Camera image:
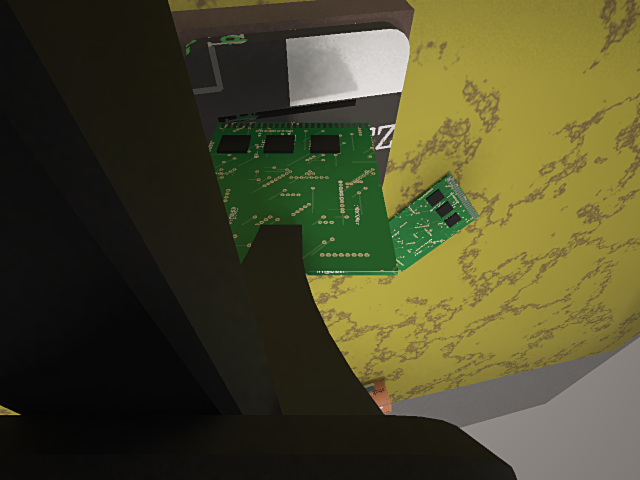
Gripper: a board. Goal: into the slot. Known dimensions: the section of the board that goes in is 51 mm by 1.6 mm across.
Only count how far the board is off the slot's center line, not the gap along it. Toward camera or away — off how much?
2.8 mm toward the camera.
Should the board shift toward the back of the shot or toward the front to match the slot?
Toward the back
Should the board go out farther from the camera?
Yes
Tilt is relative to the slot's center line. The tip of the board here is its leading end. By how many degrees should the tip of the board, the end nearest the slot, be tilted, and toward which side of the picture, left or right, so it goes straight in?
14° to the left
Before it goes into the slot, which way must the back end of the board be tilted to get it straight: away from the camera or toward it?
The back end must be tilted 8° away from the camera.
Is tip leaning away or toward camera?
away
